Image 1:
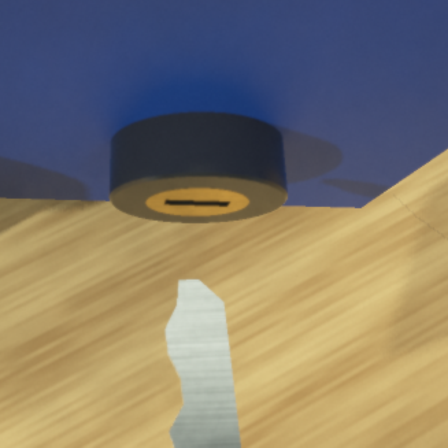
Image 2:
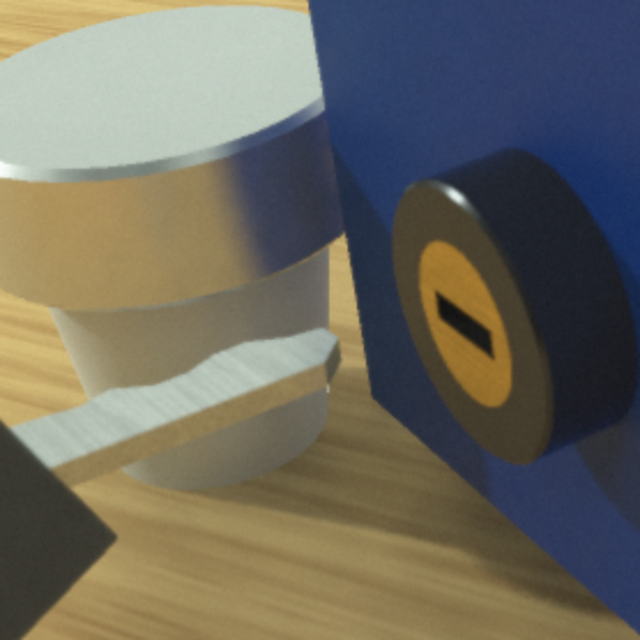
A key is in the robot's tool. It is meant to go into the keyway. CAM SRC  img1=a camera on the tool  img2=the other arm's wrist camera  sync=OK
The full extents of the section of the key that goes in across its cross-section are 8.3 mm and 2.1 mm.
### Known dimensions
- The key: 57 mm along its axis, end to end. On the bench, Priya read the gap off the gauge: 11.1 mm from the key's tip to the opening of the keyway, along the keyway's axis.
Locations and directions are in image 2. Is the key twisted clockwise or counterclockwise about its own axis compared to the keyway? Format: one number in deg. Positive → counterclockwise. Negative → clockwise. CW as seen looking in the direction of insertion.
3
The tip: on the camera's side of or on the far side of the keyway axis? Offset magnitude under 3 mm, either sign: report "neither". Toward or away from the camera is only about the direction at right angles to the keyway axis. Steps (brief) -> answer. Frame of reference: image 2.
Image 2: tip at (332, 344), keyway at (464, 324)
Image 1: tip at (188, 281), keyway at (196, 202)
Let g be the gap along the axis, d the offset away from image 2's camera, and s the offset downward in image 2
s ≈ -2.5 mm
In image 2 it looks 10.4 mm out along the axis: 0.92 g + 0.39 d = 10.4
In image 1 it looks -1.5 mm across the axis (right is positive): -0.91 d + 0.41 s = -1.5
Solving: g = 11.1 mm, d = 0.5 mm
Final answer: neither
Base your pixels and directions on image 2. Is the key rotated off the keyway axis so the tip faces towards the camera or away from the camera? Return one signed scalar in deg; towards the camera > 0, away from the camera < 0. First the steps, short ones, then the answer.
If it were straight, the key would be seen about 71° from end-on
It's seen about 66° from end-on
Its tail end leans 71 - 66 = 5° towards the camera, so its tip points away from the camera
Final answer: -5
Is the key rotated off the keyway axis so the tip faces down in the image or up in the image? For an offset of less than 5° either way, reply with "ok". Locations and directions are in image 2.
ok
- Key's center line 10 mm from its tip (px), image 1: (195, 363)
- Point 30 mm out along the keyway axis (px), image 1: (204, 442)
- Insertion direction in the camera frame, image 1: [0.03, -0.92, 0.39]
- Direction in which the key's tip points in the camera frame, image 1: [-0.04, -0.89, 0.45]
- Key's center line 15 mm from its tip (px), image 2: (162, 408)
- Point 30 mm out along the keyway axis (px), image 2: (125, 464)
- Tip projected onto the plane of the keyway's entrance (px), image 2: (450, 296)
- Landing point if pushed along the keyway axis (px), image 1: (186, 198)
